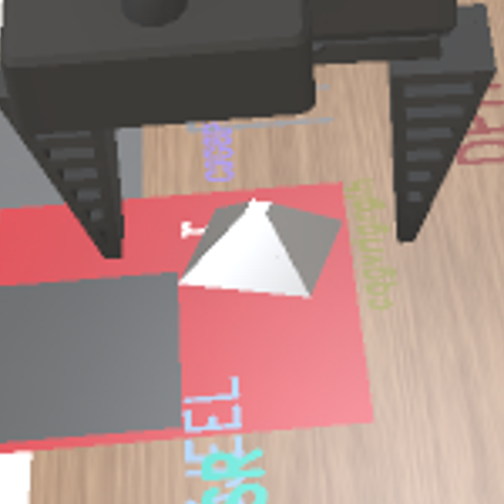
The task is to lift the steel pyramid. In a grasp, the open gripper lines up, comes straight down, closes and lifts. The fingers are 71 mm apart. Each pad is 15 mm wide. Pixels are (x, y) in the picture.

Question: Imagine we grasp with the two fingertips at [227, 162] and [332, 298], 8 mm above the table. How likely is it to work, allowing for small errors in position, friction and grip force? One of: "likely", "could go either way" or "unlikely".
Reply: unlikely
